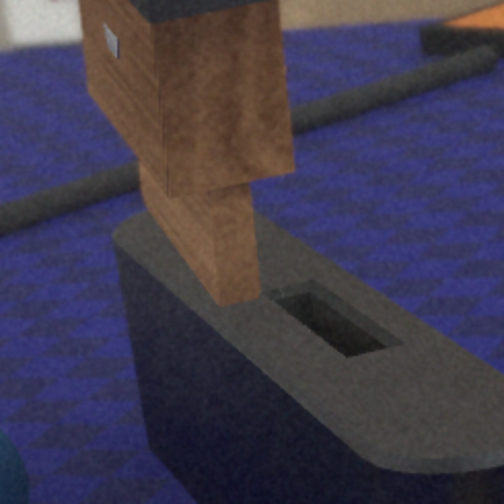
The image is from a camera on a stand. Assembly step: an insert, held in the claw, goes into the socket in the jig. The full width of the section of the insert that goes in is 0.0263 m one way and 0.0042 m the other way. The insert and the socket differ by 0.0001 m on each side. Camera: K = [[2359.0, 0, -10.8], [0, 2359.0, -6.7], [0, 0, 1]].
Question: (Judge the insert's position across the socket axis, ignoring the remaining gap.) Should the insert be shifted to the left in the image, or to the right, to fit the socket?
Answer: It should be shifted to the right.

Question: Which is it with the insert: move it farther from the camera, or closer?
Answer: Move it farther from the camera, 11.8 mm.

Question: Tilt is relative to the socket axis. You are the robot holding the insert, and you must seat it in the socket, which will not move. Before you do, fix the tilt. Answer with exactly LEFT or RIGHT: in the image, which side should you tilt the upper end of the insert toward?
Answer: LEFT

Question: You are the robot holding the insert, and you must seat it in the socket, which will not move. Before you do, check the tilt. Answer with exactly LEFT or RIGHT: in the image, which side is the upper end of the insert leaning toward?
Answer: RIGHT

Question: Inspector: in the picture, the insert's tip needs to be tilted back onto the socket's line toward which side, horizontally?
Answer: Right

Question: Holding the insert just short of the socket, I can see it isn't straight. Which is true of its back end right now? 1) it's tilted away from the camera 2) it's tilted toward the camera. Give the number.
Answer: 2
